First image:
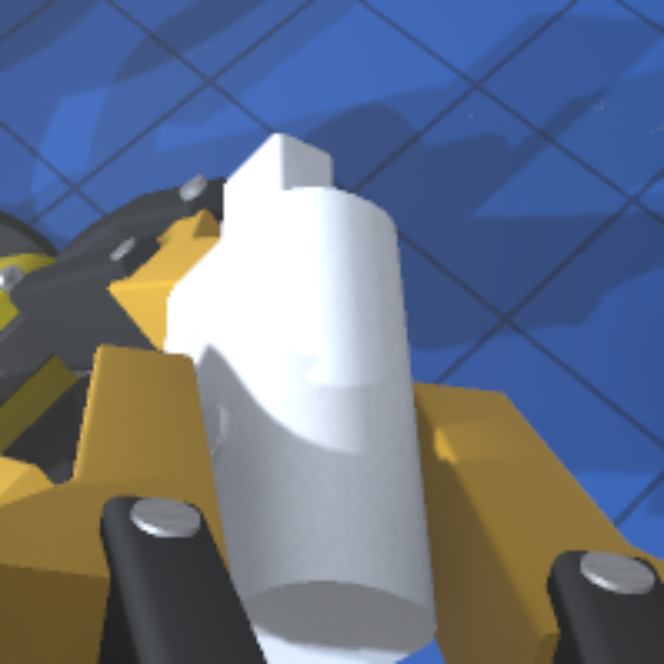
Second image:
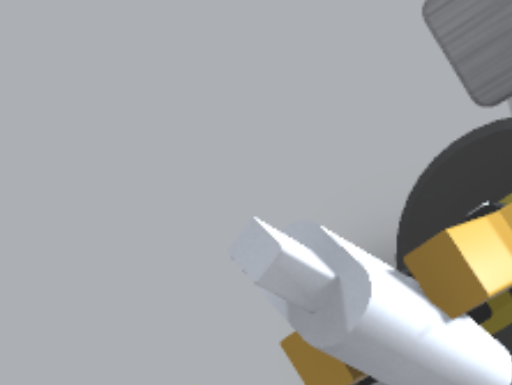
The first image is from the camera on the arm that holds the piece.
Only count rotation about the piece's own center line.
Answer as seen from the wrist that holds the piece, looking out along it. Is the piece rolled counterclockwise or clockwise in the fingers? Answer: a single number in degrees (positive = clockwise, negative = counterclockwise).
23
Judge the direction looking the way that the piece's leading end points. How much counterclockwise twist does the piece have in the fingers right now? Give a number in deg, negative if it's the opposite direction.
-23
